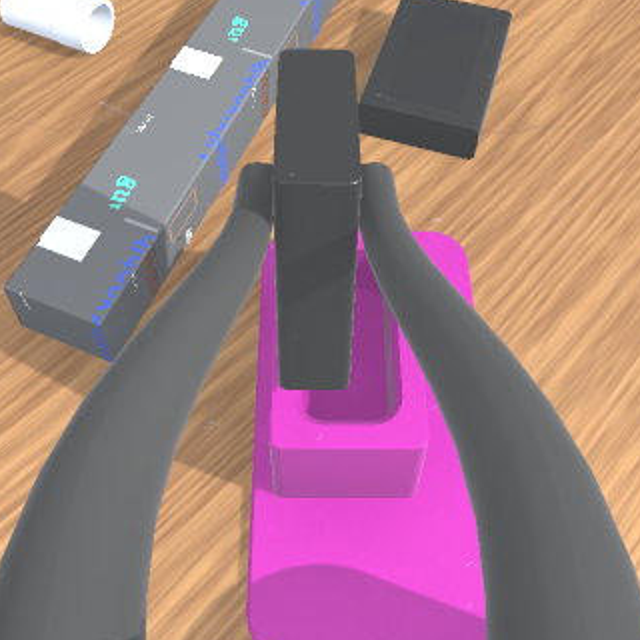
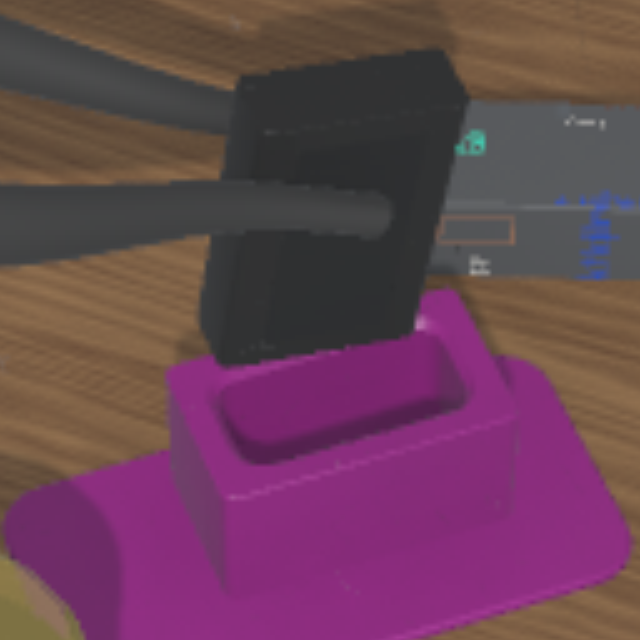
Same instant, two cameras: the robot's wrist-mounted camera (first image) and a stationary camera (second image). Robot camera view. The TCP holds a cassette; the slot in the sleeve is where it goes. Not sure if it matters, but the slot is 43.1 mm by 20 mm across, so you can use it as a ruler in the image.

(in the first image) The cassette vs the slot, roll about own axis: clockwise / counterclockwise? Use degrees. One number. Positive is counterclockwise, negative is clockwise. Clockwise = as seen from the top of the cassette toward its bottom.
0
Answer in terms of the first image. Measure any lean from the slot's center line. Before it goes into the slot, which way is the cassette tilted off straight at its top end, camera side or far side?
Far side
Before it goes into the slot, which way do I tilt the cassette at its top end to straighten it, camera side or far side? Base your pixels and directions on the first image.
Camera side
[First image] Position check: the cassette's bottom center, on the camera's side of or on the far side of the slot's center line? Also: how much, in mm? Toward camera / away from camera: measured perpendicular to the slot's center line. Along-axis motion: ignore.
4.4 mm to the camera's side
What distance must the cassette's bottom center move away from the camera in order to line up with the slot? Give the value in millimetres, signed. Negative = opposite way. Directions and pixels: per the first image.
4.4
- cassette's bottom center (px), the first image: (314, 315)
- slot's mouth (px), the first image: (346, 325)
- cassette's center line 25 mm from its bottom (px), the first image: (315, 232)
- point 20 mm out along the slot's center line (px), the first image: (348, 277)
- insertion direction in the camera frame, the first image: [0.00, 0.65, 0.76]
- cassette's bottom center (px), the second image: (305, 324)
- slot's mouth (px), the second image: (341, 390)
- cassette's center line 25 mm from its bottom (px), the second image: (326, 222)
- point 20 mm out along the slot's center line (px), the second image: (342, 315)
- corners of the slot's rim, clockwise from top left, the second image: (208, 383), (433, 318), (475, 398), (246, 465)
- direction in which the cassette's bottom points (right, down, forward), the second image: [-0.16, 0.59, 0.79]
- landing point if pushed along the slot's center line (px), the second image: (305, 368)
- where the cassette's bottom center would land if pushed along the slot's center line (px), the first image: (314, 342)
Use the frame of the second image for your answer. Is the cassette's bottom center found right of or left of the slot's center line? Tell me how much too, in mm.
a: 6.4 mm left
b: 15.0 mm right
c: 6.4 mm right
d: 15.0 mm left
a
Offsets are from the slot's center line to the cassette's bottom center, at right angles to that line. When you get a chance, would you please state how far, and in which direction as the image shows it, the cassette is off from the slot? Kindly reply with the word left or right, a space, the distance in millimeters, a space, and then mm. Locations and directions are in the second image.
left 6.4 mm
